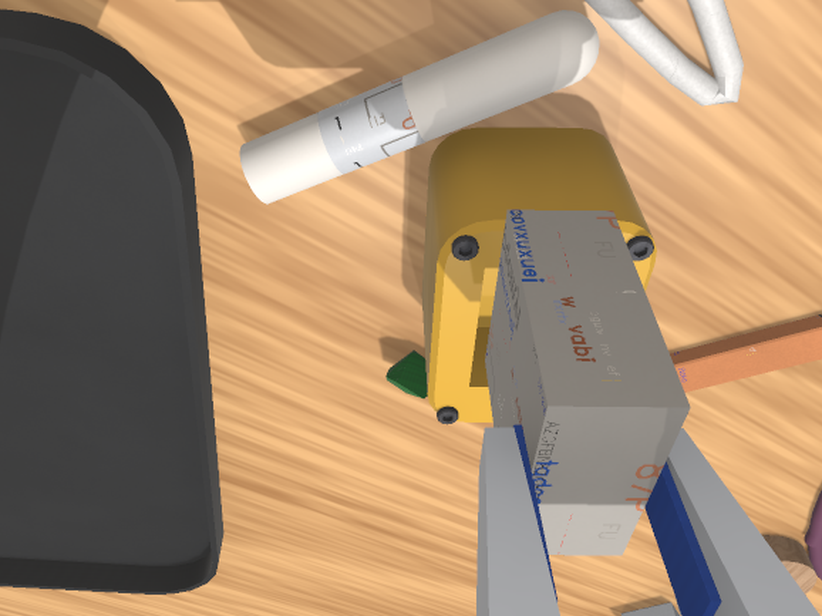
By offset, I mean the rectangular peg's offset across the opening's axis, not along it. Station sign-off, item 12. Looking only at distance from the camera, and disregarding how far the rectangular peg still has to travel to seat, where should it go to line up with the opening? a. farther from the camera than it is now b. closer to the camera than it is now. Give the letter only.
a
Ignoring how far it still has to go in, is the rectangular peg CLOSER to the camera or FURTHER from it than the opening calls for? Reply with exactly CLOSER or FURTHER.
CLOSER
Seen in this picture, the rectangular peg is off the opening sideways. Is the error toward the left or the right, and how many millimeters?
Toward the right, 7.2 mm
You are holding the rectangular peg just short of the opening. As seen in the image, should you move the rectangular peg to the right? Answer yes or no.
No
